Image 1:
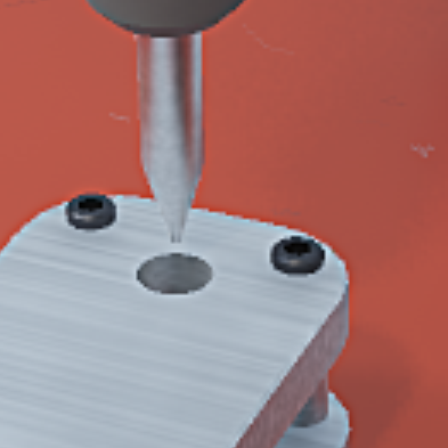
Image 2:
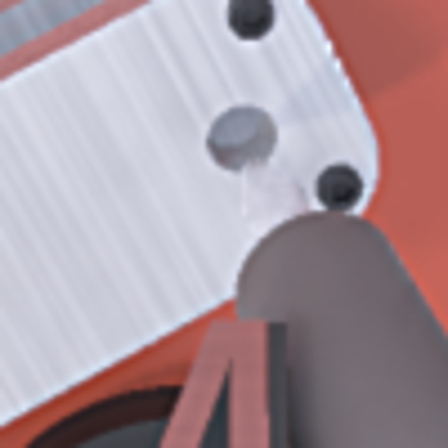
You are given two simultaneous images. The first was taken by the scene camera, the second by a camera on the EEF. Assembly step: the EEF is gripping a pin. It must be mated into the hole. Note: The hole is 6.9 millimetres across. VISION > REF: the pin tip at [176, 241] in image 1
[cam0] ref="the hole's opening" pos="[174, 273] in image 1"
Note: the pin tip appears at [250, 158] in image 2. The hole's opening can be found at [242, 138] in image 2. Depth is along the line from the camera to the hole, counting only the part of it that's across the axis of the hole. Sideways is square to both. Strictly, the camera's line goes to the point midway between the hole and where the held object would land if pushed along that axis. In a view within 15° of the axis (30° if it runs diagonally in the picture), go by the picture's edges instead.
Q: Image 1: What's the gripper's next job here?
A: It's lined up and straight, so guide it straight in.
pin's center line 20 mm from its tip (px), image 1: [168, 45]
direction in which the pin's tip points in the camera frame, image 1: [0.11, 0.89, 0.44]
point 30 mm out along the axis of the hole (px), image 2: [320, 289]
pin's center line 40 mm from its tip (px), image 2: [367, 383]
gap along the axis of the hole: 3.7 mm
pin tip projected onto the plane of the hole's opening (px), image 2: [242, 142]
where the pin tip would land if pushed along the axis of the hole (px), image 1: [177, 275]
